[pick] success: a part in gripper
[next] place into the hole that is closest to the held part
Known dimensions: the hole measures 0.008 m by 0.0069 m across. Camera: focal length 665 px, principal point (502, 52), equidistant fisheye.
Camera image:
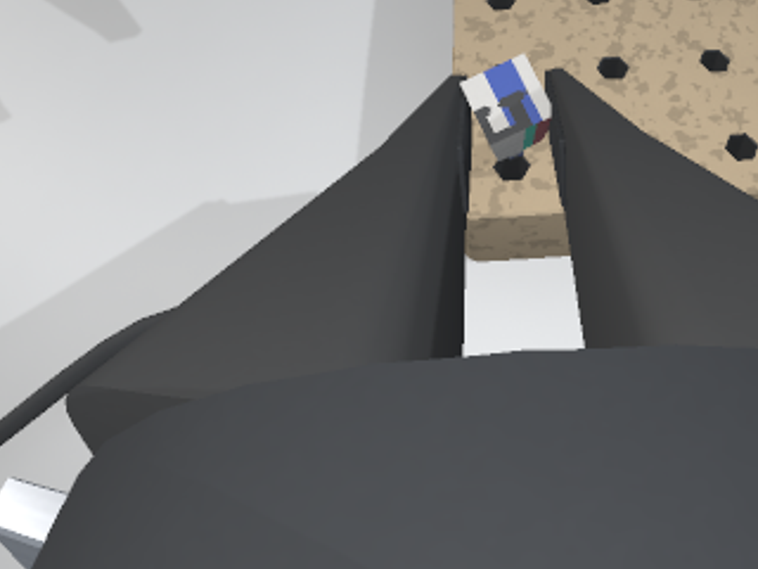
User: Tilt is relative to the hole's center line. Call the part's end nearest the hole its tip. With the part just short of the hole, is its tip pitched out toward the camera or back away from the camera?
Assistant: Back away from the camera

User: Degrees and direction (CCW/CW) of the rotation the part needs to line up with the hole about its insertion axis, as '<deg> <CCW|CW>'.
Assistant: 22 CW

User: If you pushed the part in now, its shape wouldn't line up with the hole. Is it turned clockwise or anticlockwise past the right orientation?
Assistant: It's turned anticlockwise past it.

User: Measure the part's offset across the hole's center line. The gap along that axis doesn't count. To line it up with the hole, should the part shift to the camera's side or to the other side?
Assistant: the camera's side

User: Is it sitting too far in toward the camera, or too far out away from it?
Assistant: Too far out away from it
